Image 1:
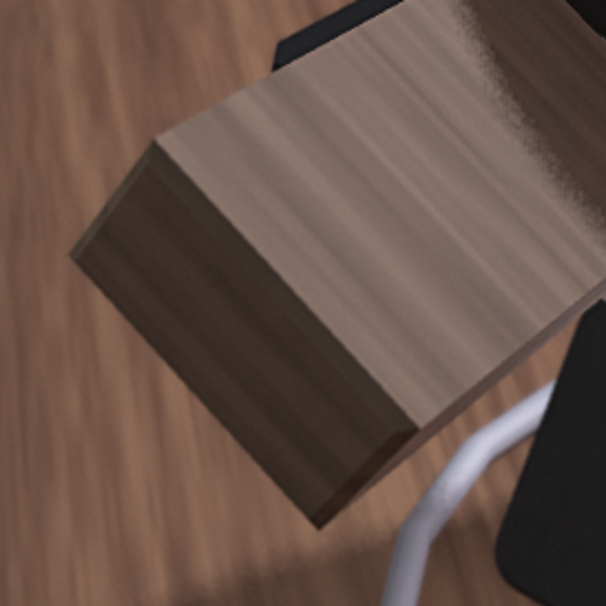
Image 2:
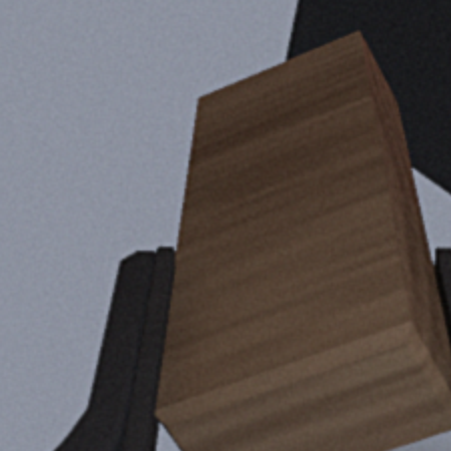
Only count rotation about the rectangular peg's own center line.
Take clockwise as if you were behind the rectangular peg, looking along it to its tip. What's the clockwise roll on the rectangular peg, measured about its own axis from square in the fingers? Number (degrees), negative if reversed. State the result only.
-25

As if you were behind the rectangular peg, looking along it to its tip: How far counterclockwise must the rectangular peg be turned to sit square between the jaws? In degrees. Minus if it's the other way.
-25
